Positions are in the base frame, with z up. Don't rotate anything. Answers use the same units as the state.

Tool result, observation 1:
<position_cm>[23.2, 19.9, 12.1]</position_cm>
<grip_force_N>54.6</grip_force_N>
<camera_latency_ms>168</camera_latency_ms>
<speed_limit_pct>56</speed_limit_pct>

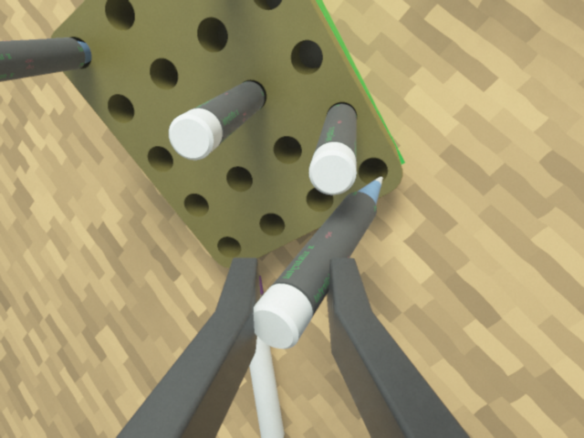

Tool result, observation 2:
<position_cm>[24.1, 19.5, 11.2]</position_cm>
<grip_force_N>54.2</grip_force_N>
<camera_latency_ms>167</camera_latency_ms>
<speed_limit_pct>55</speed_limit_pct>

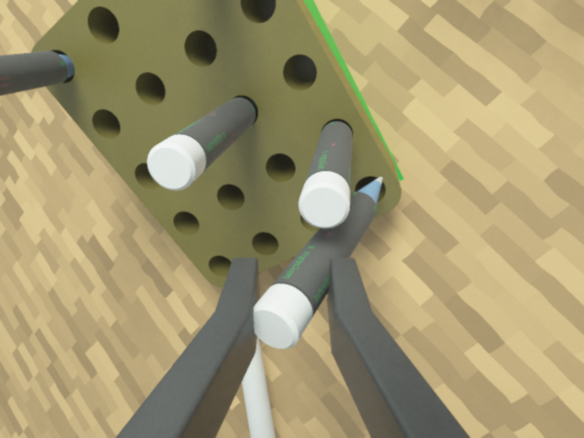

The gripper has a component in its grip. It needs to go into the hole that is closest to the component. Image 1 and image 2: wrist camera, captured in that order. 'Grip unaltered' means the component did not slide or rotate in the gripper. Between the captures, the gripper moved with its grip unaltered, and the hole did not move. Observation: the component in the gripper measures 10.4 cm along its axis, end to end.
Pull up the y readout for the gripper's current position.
19.5 cm

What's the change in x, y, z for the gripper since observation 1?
[0.9, -0.4, -0.9]
